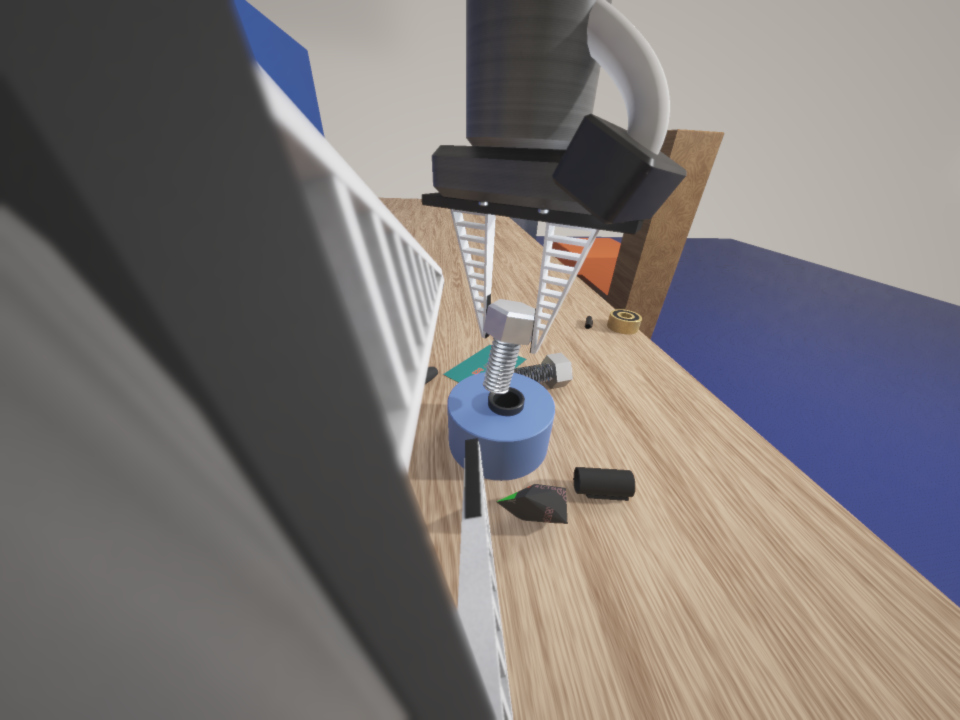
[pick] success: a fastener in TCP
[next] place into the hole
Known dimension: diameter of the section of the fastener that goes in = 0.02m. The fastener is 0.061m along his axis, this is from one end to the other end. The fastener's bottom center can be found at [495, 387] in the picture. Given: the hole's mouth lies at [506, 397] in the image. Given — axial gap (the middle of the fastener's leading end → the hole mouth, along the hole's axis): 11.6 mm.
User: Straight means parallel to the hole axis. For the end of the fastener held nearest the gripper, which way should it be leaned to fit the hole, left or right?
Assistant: left

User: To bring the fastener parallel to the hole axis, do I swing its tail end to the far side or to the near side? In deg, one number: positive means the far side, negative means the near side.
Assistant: -8

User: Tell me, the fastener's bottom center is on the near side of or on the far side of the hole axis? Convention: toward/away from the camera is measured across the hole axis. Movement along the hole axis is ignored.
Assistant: near side

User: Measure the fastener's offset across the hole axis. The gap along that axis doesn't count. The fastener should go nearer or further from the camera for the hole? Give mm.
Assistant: Further, 3.9 mm.
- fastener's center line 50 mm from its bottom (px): [511, 322]
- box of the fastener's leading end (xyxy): [483, 380, 507, 393]
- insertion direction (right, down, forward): [-0.04, 0.83, 0.55]
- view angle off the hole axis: 51°
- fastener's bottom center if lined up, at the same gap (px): [507, 384]
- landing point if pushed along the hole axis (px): [494, 399]
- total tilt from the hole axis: 12°
